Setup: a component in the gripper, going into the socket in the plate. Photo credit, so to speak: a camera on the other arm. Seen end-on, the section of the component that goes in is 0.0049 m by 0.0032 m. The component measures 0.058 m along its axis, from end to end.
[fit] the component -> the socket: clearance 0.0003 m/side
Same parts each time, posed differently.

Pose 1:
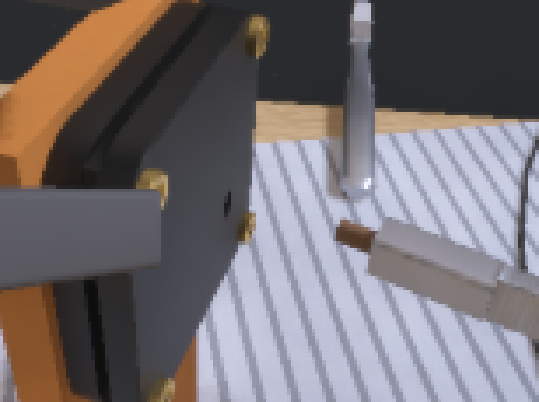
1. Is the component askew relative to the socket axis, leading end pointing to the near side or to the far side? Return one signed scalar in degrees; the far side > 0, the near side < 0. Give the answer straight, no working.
8

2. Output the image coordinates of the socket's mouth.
(227, 204)

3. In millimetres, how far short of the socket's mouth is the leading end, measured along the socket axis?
21.5 mm

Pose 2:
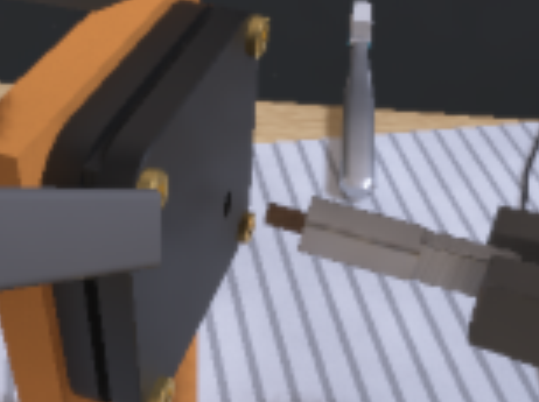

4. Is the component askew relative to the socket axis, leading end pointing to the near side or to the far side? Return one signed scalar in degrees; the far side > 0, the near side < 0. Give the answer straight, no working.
-9

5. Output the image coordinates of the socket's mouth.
(227, 204)

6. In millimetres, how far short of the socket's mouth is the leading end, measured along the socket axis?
7.2 mm

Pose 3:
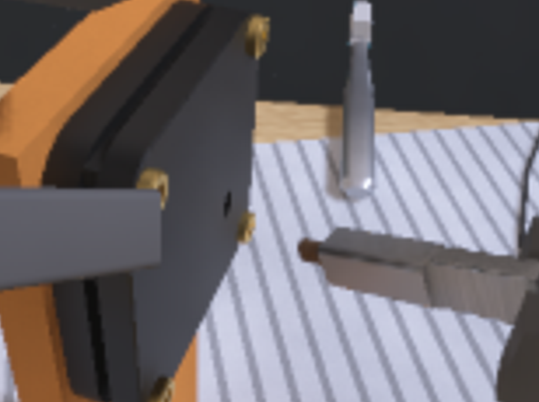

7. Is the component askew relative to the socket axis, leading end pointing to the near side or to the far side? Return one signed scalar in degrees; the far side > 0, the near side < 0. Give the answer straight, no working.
31

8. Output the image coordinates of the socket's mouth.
(227, 204)

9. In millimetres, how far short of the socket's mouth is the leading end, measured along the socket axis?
15.5 mm

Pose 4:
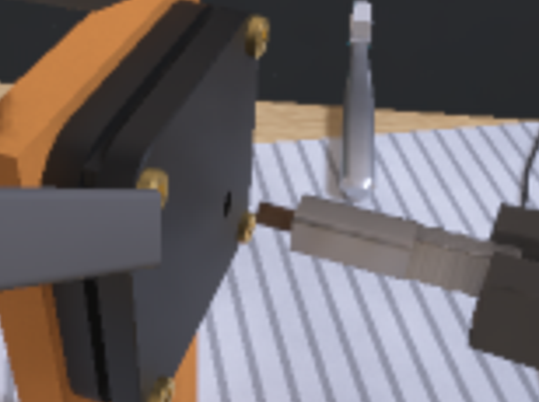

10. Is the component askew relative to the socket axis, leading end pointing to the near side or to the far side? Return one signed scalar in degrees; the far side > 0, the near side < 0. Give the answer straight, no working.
0

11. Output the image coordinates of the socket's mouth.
(227, 204)

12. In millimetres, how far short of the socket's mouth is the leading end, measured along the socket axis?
6.1 mm
